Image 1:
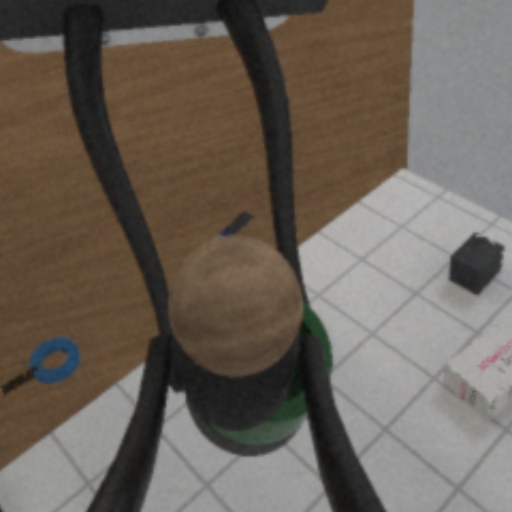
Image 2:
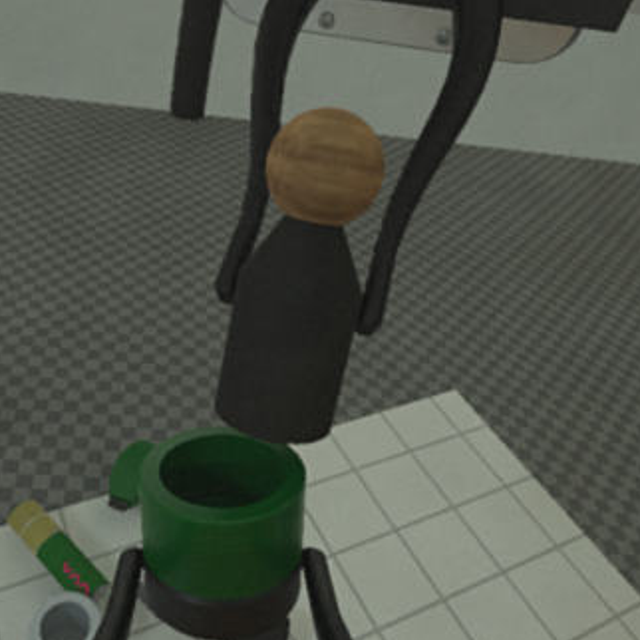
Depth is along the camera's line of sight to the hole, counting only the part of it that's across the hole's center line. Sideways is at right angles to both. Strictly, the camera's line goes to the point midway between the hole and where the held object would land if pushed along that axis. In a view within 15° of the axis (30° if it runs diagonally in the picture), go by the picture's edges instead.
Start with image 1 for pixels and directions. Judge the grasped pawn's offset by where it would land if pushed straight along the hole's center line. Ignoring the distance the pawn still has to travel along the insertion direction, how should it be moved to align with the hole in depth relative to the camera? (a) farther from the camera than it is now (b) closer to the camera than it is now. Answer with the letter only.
a
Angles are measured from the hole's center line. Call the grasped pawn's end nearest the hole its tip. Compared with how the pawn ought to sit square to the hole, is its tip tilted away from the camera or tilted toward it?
Away from the camera
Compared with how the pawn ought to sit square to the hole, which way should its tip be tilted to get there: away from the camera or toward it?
Toward it
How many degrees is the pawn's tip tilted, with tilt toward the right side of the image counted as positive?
4°
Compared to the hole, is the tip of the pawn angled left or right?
Right.
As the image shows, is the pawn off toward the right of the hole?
No
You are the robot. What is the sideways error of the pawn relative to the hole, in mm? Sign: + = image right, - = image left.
-4 mm
